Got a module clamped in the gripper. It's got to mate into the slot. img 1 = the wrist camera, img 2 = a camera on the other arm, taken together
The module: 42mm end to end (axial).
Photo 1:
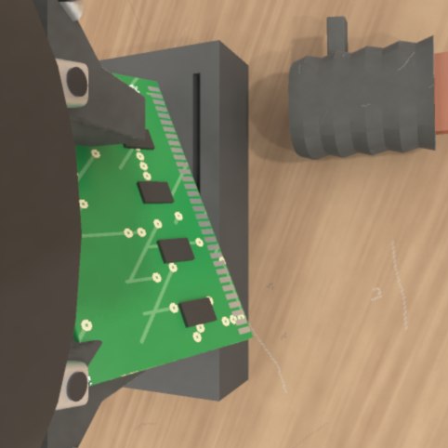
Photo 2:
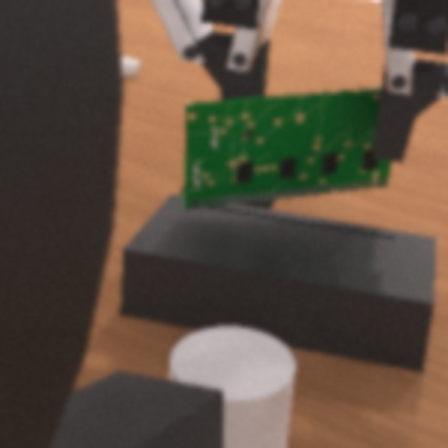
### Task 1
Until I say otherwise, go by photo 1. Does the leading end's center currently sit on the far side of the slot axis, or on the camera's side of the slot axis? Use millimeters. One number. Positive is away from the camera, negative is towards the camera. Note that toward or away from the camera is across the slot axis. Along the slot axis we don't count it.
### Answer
-4

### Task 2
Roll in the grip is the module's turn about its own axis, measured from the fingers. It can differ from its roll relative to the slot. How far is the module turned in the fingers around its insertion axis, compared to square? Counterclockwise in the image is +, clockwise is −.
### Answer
25°

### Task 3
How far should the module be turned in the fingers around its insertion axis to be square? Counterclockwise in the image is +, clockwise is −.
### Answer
-25°

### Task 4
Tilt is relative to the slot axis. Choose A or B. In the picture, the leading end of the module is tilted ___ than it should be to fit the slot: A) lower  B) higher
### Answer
B

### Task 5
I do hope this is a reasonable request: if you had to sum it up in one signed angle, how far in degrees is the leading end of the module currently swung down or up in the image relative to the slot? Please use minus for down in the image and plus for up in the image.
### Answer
+6°

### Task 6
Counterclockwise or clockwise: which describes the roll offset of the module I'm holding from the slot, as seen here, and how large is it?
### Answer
Counterclockwise, 26°.

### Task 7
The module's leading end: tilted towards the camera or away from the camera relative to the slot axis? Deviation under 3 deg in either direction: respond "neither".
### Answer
towards

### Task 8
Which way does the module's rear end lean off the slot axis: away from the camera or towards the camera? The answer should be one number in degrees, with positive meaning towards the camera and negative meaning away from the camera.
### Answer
-20

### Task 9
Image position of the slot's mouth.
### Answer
(196, 209)

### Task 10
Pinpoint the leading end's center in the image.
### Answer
(200, 201)

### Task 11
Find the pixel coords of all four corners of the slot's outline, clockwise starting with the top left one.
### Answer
(192, 77), (200, 76), (200, 341), (192, 340)

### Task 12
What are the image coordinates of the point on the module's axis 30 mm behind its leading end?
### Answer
(93, 202)

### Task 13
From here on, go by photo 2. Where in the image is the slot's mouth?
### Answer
(288, 220)

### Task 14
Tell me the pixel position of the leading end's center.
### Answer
(288, 197)

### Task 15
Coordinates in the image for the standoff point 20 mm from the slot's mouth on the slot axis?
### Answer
(295, 163)

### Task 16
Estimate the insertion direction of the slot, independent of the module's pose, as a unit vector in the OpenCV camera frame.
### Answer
[-0.10, 0.96, 0.26]

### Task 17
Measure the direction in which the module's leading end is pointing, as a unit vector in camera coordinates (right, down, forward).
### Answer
[-0.08, 0.80, 0.59]

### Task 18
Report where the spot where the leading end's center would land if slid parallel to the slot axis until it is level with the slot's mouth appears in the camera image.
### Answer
(286, 215)

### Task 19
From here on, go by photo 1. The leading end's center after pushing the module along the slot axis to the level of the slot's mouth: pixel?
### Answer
(210, 202)
